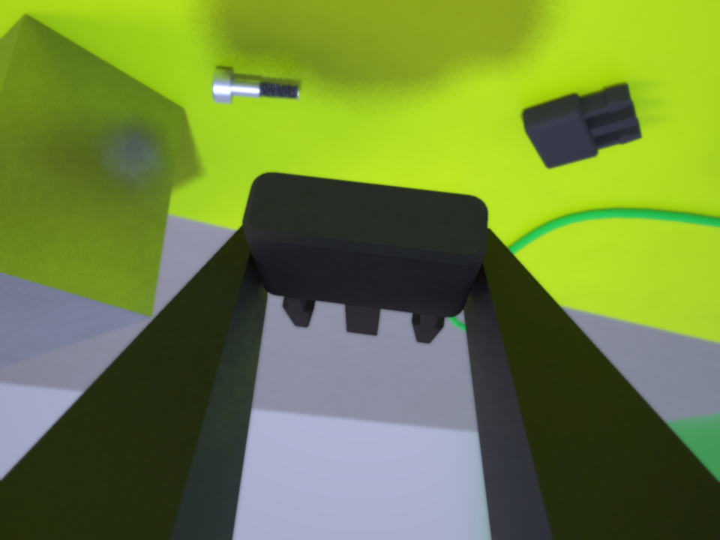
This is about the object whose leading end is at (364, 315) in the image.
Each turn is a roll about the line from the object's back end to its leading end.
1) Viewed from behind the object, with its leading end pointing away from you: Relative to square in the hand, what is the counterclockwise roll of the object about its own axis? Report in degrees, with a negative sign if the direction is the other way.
-7
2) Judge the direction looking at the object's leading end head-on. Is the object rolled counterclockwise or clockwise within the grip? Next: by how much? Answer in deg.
Counterclockwise, 7 degrees
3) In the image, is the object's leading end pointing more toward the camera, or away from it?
Away
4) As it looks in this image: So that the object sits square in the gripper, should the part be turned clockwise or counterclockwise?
Counterclockwise
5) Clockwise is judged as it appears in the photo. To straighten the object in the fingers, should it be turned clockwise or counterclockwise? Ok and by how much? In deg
Counterclockwise, 7 degrees
